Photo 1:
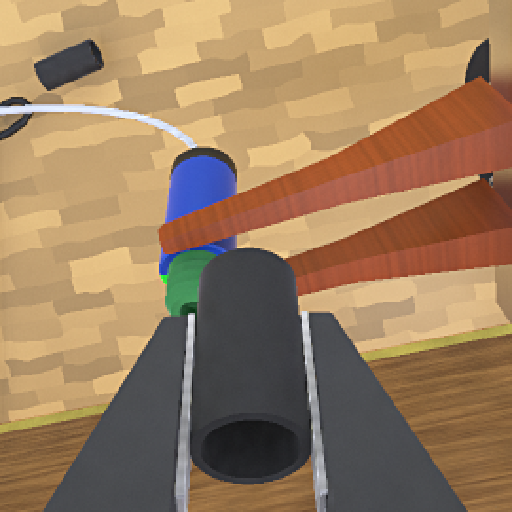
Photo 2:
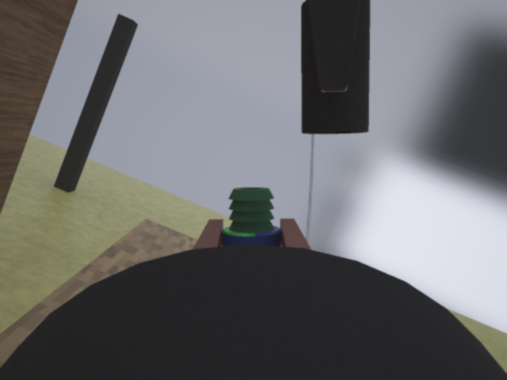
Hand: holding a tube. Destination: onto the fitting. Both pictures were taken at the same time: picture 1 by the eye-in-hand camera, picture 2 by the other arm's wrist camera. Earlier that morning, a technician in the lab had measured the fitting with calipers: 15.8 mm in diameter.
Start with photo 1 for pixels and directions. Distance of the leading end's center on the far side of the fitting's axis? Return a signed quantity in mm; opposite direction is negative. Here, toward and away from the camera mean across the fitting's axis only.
-29
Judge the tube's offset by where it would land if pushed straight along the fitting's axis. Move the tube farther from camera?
Yes
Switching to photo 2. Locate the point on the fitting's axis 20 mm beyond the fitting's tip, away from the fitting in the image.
[250, 130]
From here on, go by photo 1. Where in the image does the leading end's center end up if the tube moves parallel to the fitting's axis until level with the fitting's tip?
[246, 224]
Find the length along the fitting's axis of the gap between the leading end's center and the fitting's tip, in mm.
18 mm
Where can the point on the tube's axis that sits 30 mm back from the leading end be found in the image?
[250, 412]
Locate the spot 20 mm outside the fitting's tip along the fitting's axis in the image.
[191, 380]
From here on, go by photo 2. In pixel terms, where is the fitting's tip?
[251, 188]
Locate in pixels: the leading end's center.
[334, 132]
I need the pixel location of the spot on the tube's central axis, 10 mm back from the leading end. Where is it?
[334, 98]
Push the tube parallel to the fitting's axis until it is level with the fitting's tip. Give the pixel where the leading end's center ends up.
[334, 192]
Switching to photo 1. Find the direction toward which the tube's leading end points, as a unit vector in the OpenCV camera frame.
[-0.03, -0.56, 0.83]
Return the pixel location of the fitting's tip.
[195, 312]
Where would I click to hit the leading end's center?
[247, 282]
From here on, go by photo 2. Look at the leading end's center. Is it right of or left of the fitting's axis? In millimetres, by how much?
right, 27 mm
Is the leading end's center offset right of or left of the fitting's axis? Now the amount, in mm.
right, 27 mm
